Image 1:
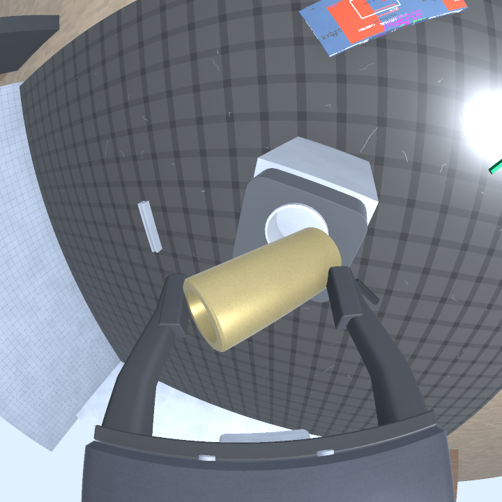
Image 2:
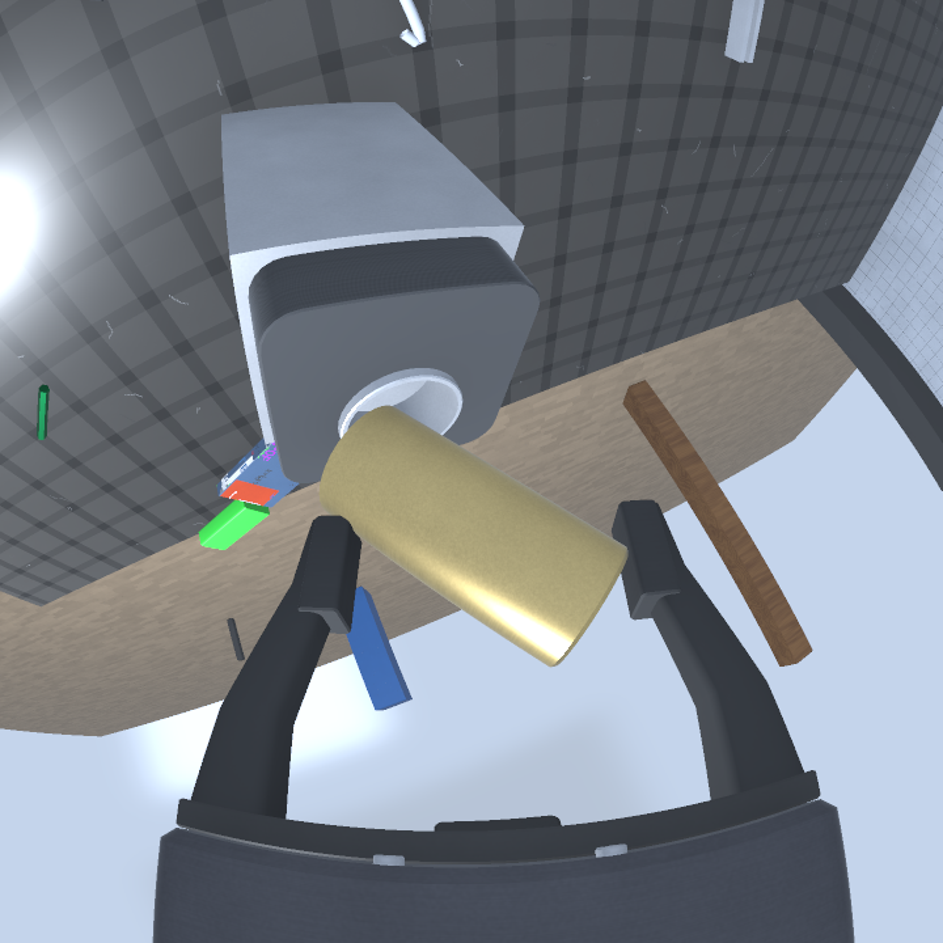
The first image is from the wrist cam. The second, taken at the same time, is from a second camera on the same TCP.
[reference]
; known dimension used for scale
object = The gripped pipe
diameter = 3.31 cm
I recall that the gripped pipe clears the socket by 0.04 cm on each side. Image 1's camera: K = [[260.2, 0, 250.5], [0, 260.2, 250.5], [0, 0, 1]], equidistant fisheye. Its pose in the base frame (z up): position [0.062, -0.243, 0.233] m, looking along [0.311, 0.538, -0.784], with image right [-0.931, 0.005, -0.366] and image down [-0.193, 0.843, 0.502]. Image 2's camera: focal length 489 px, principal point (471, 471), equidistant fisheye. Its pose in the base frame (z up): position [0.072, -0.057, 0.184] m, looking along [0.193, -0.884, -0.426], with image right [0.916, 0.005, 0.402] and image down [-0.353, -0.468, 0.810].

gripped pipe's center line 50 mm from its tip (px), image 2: (525, 567)
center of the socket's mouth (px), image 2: (403, 422)
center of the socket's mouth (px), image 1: (295, 235)
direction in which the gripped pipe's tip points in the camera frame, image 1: [0.80, -0.34, 0.50]
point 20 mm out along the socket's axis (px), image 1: (286, 253)
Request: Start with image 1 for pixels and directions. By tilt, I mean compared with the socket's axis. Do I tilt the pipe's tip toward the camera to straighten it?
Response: No.
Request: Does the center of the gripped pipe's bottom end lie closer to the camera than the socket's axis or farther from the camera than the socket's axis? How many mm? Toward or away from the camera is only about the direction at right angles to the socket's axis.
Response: farther, 1.4 mm
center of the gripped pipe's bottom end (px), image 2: (363, 461)
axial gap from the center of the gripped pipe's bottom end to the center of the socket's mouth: 10.5 mm
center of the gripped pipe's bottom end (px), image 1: (316, 257)
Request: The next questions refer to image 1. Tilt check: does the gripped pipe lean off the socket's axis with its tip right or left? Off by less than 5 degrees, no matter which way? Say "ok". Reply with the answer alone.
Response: right
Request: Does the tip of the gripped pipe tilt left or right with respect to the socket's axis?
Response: right
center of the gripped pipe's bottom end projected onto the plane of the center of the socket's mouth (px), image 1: (319, 247)
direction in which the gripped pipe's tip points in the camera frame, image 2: [-0.82, -0.50, 0.27]
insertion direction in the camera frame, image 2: [-0.40, -0.81, 0.43]
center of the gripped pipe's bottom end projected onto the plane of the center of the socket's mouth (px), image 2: (352, 430)
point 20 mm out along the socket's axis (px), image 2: (429, 479)
